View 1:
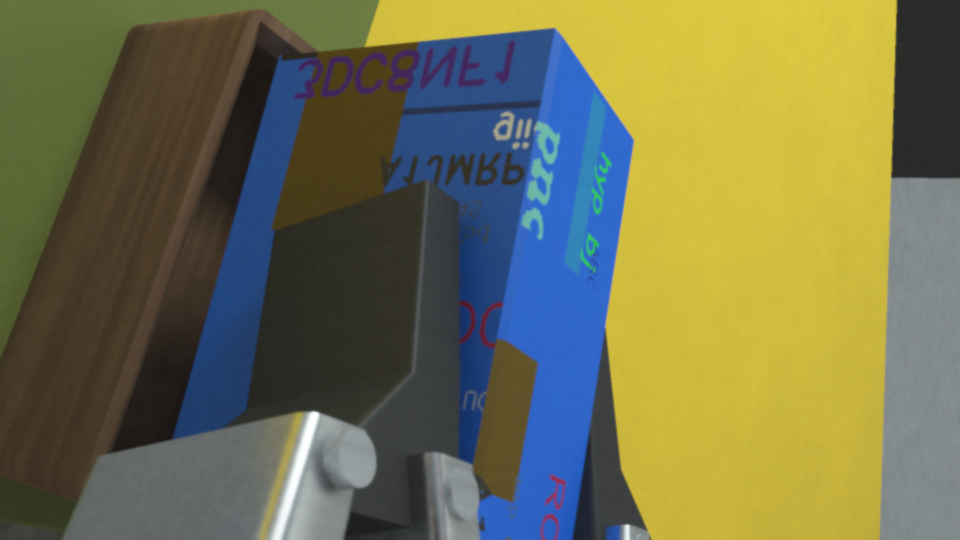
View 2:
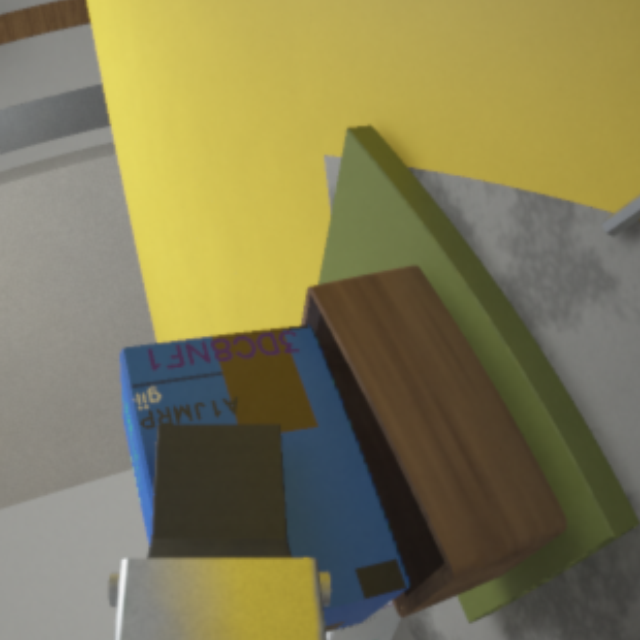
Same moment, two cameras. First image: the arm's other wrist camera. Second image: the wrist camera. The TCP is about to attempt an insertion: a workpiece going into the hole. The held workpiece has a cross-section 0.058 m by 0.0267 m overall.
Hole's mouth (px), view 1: (270, 284)
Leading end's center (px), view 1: (282, 300)
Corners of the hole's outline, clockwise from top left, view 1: (265, 41), (390, 136), (274, 515), (113, 477)
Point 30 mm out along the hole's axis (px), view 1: (442, 301)
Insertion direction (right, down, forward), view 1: [-0.81, -0.06, 0.58]
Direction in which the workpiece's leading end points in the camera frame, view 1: [-0.88, -0.02, 0.48]
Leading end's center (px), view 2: (341, 473)
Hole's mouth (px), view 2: (358, 454)
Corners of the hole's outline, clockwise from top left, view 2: (313, 306), (440, 563), (398, 600), (298, 379)
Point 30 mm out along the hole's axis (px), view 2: (221, 497)
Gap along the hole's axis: 4.8 mm
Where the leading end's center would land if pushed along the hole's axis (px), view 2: (361, 467)
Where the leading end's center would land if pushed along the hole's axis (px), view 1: (258, 297)
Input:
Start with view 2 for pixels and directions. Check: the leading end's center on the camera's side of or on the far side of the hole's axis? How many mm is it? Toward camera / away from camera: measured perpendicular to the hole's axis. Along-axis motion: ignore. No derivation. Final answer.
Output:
0.4 mm to the far side
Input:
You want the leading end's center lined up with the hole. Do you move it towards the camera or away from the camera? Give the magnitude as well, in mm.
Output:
0.4 mm towards
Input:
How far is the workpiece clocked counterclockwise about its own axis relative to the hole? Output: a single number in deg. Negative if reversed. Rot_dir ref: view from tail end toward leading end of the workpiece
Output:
0
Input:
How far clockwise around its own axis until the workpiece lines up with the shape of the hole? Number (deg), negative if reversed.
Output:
0
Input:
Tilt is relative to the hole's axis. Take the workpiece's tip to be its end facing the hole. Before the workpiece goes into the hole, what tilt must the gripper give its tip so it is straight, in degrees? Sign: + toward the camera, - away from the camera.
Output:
+4°
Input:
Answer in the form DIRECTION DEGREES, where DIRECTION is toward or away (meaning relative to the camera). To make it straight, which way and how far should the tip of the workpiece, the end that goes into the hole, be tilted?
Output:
toward 4
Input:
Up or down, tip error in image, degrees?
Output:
Down 7°
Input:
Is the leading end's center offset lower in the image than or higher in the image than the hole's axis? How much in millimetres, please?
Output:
2.7 mm lower
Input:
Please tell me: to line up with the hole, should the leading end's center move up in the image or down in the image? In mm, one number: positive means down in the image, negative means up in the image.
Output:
-2.7
